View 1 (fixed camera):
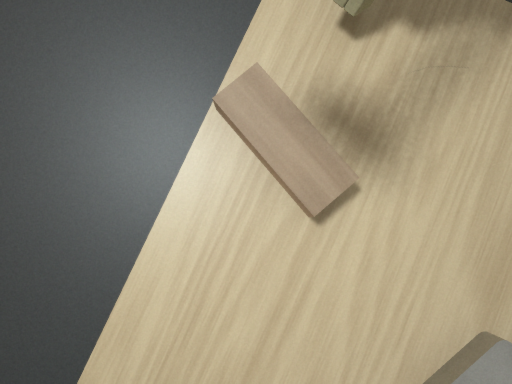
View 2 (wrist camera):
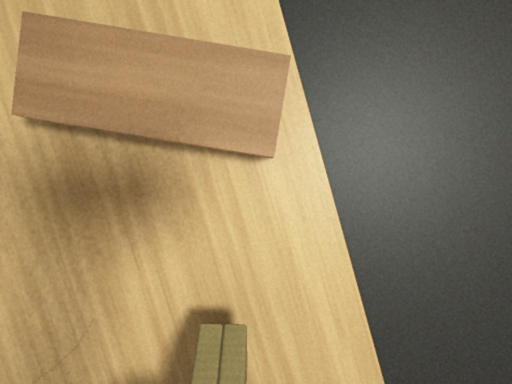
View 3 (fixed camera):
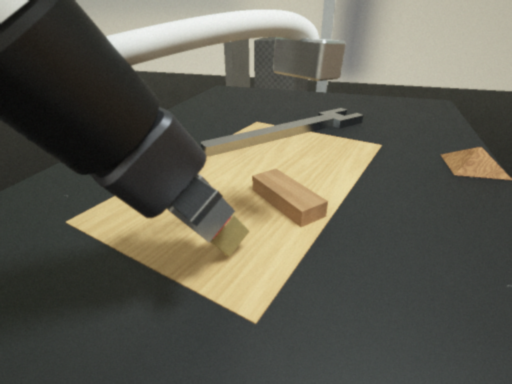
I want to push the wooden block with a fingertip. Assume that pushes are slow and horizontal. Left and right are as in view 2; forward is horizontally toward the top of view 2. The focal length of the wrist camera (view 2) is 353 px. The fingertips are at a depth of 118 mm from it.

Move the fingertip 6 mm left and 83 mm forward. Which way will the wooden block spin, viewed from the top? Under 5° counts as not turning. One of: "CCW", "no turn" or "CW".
CCW

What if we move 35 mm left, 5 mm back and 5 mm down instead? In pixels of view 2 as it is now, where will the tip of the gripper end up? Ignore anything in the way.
[126, 351]

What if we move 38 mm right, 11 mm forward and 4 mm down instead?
[337, 308]
